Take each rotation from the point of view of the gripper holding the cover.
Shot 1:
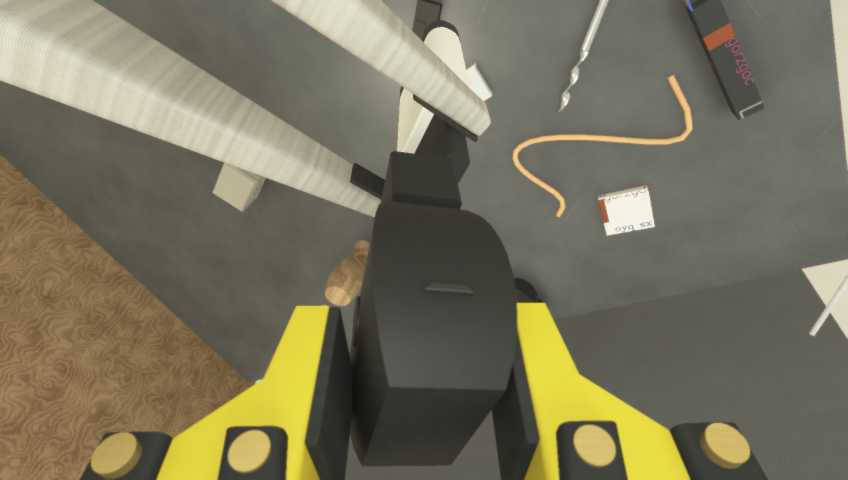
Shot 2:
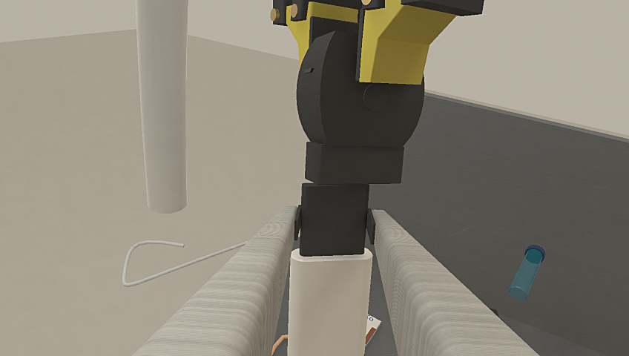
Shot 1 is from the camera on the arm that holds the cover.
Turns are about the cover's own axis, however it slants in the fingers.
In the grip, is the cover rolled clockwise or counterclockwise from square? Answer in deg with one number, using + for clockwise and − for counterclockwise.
13
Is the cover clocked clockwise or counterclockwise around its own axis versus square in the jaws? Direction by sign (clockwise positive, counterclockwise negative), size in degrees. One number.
13
